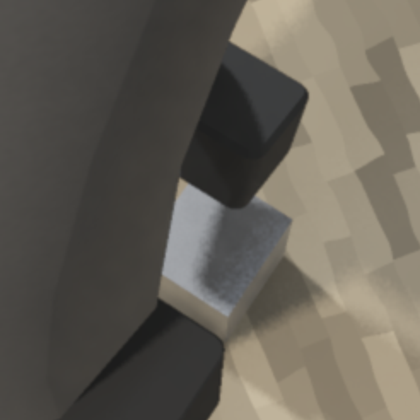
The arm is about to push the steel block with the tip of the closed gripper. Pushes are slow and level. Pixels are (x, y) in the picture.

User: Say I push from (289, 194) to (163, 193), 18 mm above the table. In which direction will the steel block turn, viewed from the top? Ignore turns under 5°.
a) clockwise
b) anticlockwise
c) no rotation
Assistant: b
